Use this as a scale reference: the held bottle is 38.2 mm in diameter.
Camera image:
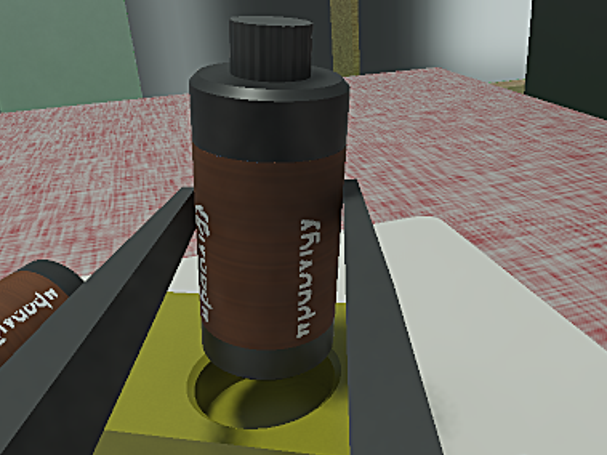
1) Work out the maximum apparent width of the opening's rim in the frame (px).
142
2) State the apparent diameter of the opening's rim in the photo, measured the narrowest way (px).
88
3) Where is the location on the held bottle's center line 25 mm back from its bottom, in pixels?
[269, 268]
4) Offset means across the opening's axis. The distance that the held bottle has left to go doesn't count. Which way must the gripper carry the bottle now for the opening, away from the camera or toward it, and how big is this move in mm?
Toward the camera, 2.0 mm.
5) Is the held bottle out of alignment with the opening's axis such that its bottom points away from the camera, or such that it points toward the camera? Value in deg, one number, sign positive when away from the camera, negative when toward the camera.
2
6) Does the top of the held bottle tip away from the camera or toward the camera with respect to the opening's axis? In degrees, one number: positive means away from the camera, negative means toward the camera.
-2
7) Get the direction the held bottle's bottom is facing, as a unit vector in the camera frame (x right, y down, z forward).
[-0.06, 0.90, 0.43]
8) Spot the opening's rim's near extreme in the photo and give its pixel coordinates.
[270, 422]
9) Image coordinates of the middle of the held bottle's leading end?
[268, 342]
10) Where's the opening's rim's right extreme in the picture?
[333, 362]
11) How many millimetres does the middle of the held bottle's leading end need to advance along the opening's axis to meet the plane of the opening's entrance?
9.4 mm
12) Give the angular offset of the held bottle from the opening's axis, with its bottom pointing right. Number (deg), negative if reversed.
-6
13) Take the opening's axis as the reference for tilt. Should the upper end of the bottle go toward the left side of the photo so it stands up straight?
Yes
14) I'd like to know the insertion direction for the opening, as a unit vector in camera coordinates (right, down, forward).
[0.05, 0.90, 0.42]
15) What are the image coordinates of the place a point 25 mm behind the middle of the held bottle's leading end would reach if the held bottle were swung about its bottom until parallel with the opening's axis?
[259, 268]
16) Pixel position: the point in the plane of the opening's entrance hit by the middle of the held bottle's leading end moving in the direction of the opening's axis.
[271, 368]
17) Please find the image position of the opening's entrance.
[264, 373]
